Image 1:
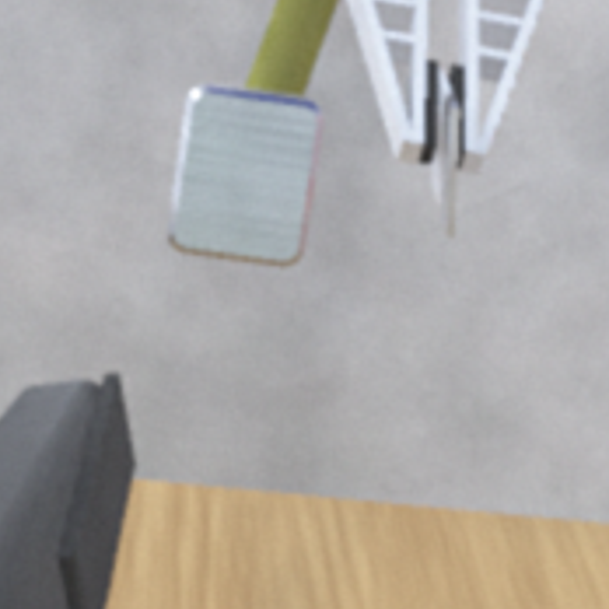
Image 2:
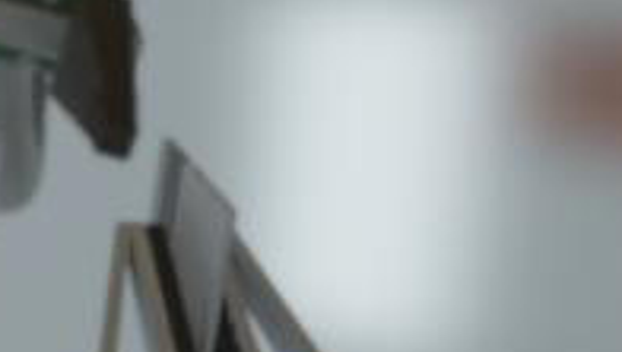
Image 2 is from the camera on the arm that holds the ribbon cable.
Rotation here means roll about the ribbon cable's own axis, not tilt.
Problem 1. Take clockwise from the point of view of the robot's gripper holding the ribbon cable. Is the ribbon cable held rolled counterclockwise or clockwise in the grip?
Clockwise
